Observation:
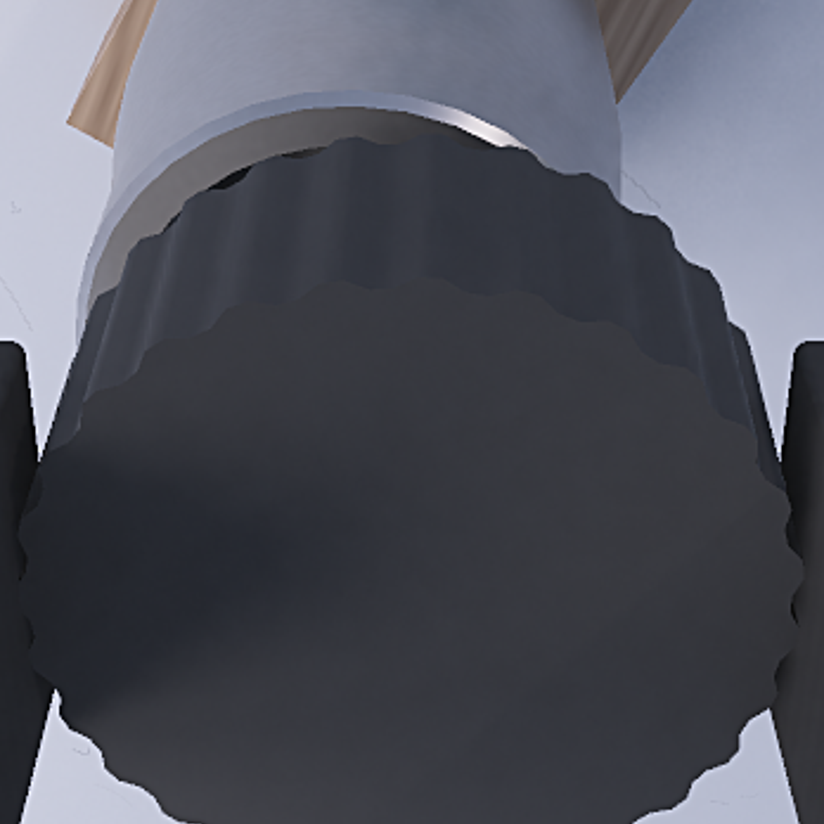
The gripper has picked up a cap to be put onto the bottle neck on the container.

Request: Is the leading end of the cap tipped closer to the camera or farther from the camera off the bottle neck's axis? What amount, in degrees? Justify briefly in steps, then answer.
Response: If it were straight, the cap would be seen about 33° from end-on
It's seen about 36° from end-on
Its rear end leans 36 - 33 = 3° farther from the camera, so its leading end points closer to the camera
Answer: Closer, 3°
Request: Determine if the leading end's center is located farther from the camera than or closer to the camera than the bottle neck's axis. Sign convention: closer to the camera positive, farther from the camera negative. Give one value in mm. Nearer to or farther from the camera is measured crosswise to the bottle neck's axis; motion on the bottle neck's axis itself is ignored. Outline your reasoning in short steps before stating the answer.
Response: Leading end at [413, 449], bottle neck at [353, 357]
Gap along the axis ≈ 8.7 mm
Pushed straight on, it lands at [415, 377]
Its miss has a component of 16.2 px farther from the camera
Scale that way ≈ 13.05 px/mm
Offset = 16.2 / 13.05 = 1.2 mm
Answer: -1.2
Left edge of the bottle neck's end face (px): [85, 343]
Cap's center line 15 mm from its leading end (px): [408, 607]
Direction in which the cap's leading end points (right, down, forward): [0.02, -0.57, 0.82]
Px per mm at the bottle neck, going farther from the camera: 13.1
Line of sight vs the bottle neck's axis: 30°
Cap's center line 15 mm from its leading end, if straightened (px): [409, 599]
